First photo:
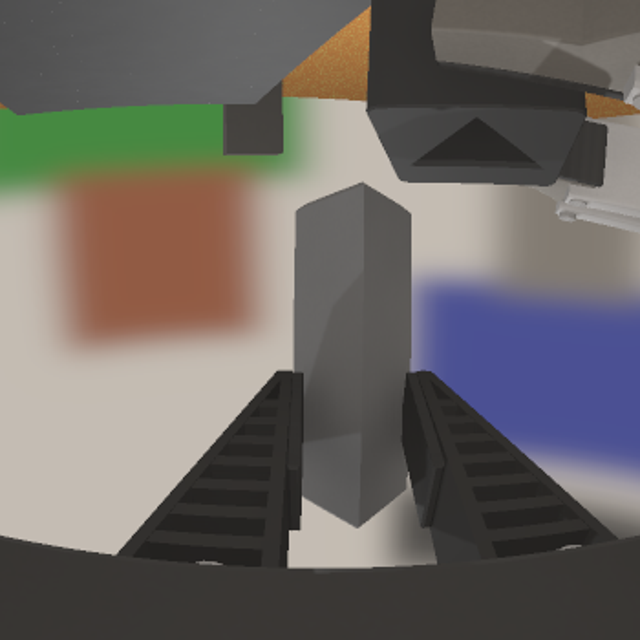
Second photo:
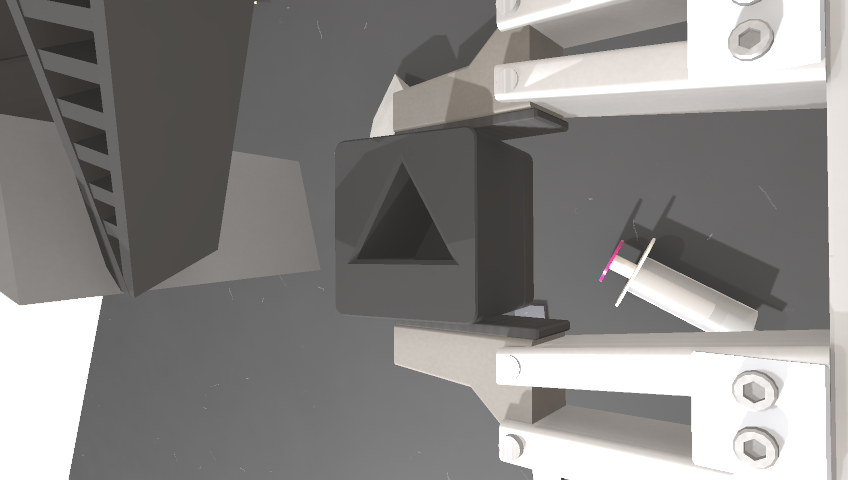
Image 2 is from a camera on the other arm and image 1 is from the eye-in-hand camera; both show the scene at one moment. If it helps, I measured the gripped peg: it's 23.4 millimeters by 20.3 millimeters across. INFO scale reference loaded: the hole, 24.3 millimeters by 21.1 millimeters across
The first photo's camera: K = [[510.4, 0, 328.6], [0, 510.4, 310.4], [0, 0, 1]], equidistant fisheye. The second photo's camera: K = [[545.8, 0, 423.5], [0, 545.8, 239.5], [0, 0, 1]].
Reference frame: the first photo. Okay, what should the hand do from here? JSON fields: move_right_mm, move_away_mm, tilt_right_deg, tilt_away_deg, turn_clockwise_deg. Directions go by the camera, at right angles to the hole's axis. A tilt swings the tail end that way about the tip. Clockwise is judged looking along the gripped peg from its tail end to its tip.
{"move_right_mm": 22.4, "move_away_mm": -1.6, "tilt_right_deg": -3, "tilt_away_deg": -2, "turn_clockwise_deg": -18}
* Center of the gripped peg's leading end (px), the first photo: (356, 197)
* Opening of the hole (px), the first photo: (476, 152)
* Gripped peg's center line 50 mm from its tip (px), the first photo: (353, 463)
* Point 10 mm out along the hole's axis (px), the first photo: (476, 203)
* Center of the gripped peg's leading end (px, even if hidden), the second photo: (289, 222)
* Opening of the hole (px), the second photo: (400, 226)
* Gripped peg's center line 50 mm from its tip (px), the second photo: (41, 221)
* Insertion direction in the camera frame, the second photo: [0.49, 0.01, 0.87]
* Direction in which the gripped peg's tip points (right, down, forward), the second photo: [0.45, -0.02, 0.89]
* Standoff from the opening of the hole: 9.5 mm
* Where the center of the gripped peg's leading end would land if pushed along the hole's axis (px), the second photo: (318, 224)
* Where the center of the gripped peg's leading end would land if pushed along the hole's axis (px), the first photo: (359, 150)
